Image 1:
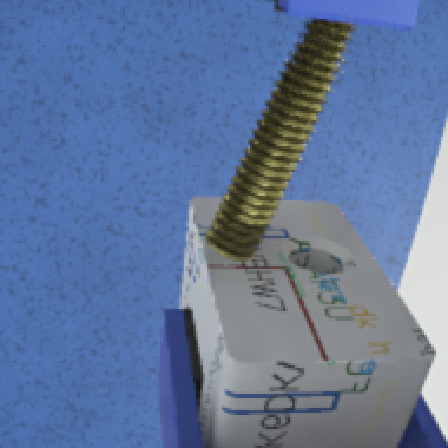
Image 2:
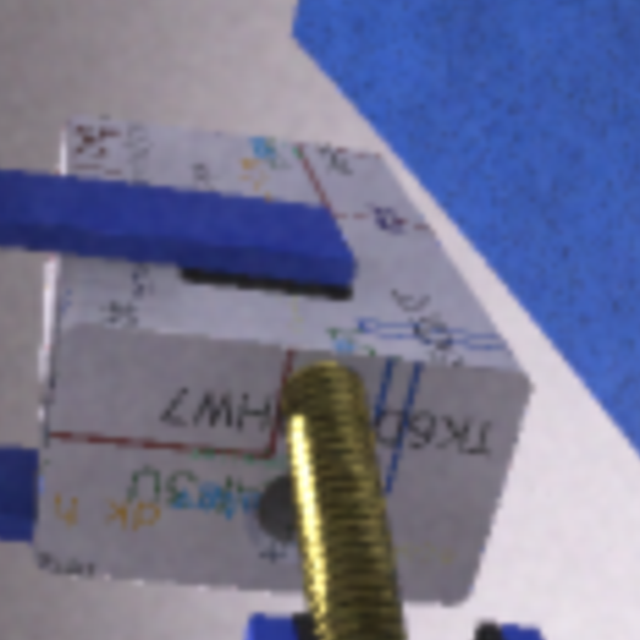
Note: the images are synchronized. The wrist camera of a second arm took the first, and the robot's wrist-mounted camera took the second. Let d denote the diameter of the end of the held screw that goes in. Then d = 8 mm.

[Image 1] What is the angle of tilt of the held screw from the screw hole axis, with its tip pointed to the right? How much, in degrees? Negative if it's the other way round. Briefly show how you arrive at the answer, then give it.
Tip at [228, 247]
30 mm back along its center line: [316, 58]
If it were straight, that would be at [253, 42]
The difference has a component of 63.8 px to the right
At about 7.69 px/mm, that's 63.8 / 7.69 = 8.3 mm
Its back end leans asin(8.3 / 30) = 16° that way, so its tip points to the left
Answer: -16
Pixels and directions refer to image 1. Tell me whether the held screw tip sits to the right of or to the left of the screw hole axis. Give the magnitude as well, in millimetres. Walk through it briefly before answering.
Tip at [228, 247], screw hole at [317, 254]
Gap along the axis ≈ 1.2 mm
Pushed straight in, it lands at [227, 255]
Its miss has a component of 88.8 px to the left
Scale that way ≈ 6.62 px/mm
Offset = 88.8 / 6.62 = 13.4 mm
Answer: 13.4 mm left
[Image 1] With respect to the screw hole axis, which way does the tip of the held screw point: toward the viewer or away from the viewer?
Toward
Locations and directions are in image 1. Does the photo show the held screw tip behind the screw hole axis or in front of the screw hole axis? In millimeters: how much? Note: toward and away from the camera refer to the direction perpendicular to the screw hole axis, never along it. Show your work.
Image 1: tip at [228, 247], screw hole at [317, 254]
Image 2: tip at [322, 390], screw hole at [302, 515]
Let g be the gap along the axis, d the offset away from image 1's camera, and s the offset to the right in image 1
s ≈ -13.4 mm
In image 1 it looks -1.9 mm out along the axis: 0.89 g + 0.46 d + 0.04 s = -1.9
In image 2 it looks 4.9 mm across the axis (right is positive): 0.75 d - 0.66 s = 4.9
Solving: g = 1.2 mm, d = -5.3 mm
Answer: 5.3 mm in front
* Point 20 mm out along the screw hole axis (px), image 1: [341, 129]
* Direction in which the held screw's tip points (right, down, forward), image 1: [-0.35, 0.83, 0.44]
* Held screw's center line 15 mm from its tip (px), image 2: [340, 510]
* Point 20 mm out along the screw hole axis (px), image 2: [334, 635]
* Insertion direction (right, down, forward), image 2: [-0.03, -0.50, 0.87]
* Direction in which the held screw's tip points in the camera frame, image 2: [0.00, -0.73, 0.68]
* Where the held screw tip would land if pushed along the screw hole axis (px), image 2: [320, 384]
